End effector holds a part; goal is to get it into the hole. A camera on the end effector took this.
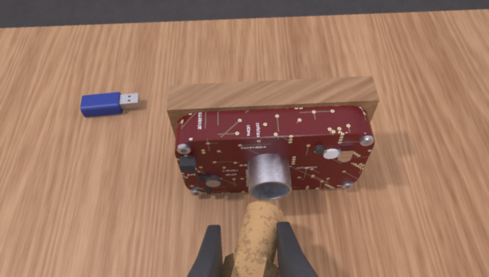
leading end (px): [266, 208]
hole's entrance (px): [270, 191]
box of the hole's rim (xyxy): [251, 182, 289, 199]
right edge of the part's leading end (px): [280, 210]
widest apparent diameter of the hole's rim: 38 px
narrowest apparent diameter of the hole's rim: 17 px
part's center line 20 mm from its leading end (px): [256, 246]
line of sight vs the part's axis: 63 degrees
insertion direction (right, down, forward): [-0.04, -0.83, 0.56]
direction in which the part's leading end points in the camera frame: [0.25, -0.77, 0.58]
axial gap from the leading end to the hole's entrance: 6.5 mm
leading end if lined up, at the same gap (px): [271, 203]
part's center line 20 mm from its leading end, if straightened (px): [269, 248]
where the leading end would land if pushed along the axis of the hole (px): [265, 195]

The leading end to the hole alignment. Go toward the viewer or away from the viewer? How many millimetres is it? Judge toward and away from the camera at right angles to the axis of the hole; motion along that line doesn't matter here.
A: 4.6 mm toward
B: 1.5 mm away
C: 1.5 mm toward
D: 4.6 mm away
A

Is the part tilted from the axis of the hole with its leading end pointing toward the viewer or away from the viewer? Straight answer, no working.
away

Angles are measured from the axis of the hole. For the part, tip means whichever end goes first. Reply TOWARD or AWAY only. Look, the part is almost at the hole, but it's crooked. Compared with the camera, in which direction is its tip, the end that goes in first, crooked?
AWAY

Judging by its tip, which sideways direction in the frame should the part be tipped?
Left
